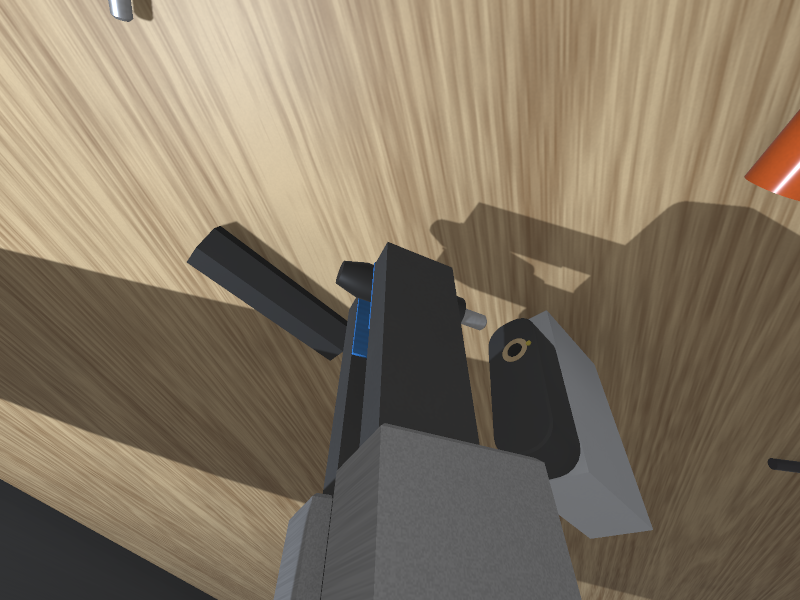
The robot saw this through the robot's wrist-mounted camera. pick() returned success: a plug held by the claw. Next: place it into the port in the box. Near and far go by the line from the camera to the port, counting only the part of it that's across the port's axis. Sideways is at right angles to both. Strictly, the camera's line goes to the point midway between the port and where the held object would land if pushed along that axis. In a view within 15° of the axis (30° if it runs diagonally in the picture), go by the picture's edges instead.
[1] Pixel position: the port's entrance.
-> (514,349)

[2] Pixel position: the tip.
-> (483,323)

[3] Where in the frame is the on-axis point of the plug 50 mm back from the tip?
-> (347,274)

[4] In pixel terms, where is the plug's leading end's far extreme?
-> (481,321)

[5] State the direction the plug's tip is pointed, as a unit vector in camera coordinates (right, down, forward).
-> [0.90, 0.32, 0.31]

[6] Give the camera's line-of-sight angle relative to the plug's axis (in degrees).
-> 58.7°

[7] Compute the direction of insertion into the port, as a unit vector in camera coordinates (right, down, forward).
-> [0.69, 0.62, 0.37]

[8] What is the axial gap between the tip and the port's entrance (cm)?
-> 1.84 cm

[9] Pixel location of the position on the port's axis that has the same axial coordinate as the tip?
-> (484,319)

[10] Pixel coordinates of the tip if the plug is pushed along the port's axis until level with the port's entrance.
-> (514,353)

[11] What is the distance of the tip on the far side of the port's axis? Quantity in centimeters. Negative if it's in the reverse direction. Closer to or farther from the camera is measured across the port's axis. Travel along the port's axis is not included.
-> -0.13

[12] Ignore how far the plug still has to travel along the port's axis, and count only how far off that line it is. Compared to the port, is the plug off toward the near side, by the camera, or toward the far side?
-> Toward the near side, 1.3 mm.

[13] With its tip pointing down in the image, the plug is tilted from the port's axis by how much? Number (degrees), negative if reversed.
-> -21.8

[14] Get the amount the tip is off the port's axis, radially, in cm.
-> 0.17 cm
